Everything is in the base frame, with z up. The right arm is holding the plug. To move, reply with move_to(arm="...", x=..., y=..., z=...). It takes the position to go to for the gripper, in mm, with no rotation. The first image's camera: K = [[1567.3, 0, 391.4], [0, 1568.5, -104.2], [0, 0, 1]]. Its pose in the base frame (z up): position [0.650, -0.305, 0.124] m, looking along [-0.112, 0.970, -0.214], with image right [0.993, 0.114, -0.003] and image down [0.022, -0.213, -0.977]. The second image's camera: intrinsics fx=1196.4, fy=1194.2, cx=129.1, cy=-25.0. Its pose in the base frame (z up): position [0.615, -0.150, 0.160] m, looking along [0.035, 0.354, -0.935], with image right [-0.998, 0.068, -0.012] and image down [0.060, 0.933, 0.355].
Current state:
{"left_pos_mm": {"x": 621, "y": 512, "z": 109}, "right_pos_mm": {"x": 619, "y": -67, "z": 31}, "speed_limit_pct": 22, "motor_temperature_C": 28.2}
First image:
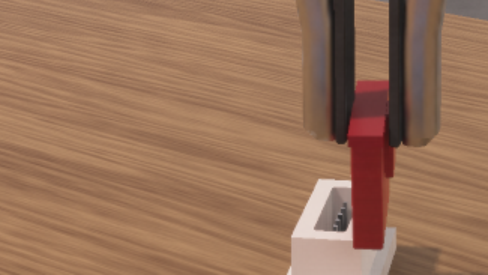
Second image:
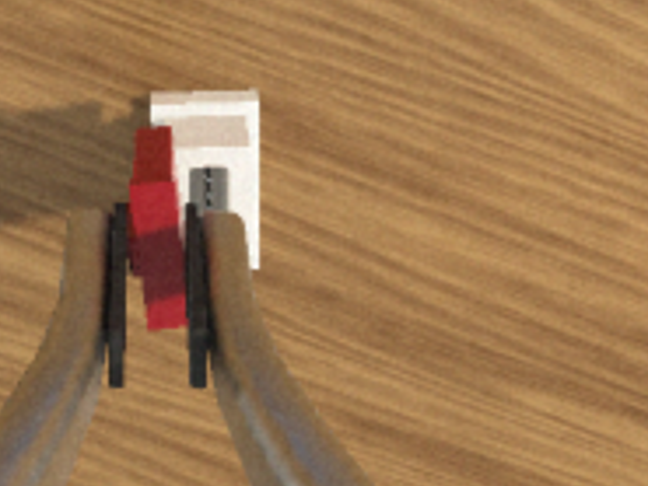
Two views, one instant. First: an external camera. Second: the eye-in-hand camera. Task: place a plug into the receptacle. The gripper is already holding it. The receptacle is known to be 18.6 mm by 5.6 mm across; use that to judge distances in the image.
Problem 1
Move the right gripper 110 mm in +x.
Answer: move_to(arm="right", x=729, y=-67, z=31)
